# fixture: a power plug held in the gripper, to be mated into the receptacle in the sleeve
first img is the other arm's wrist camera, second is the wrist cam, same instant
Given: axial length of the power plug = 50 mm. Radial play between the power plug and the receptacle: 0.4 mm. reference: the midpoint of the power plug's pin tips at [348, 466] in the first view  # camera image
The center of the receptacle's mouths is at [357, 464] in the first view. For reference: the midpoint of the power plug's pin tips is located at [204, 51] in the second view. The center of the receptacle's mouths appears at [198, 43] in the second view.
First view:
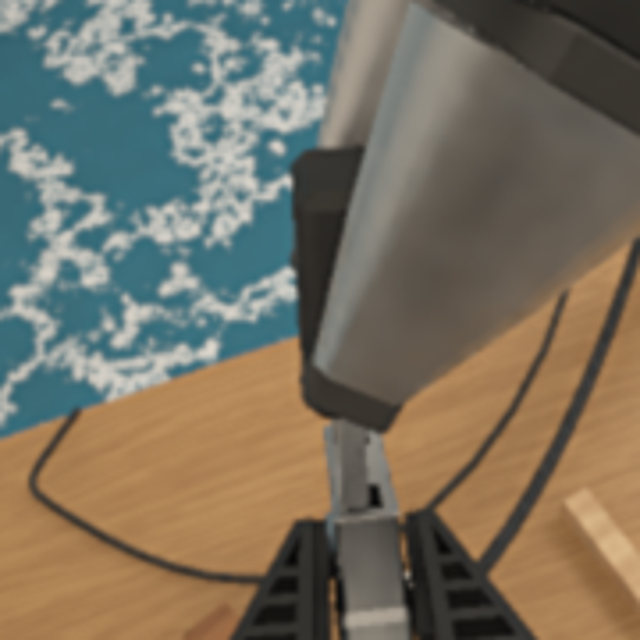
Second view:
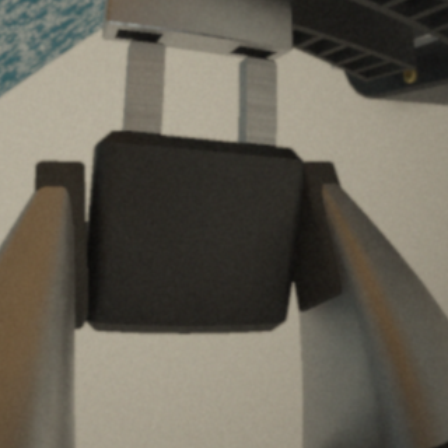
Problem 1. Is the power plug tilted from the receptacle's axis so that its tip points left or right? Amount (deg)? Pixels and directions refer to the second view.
Left, 0.9°
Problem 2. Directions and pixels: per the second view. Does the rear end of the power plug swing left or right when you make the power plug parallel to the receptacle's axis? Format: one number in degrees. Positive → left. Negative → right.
0.9
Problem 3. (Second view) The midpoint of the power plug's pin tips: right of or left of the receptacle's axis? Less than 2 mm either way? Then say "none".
none
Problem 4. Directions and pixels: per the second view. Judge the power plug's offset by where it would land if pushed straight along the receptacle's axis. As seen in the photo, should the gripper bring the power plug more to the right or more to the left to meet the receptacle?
It should bring it more to the left.
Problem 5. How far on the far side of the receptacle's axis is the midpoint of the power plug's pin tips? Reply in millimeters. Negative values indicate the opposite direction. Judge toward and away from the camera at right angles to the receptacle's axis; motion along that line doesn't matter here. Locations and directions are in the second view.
2.2
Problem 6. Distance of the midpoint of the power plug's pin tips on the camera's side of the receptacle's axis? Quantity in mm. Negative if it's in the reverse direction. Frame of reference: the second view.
-2.2
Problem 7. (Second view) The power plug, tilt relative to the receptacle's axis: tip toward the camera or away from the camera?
Away
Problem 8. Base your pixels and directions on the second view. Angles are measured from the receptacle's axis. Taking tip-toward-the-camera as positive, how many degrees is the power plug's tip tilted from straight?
-2.6 degrees
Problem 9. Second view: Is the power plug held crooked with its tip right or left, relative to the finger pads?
Right
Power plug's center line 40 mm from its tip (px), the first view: [339, 230]
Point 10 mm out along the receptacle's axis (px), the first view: [353, 410]
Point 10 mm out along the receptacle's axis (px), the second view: [195, 98]
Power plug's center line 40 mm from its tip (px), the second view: [190, 273]
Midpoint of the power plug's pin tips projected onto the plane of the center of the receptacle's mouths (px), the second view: [204, 47]
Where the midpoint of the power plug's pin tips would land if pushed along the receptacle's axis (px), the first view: [348, 470]
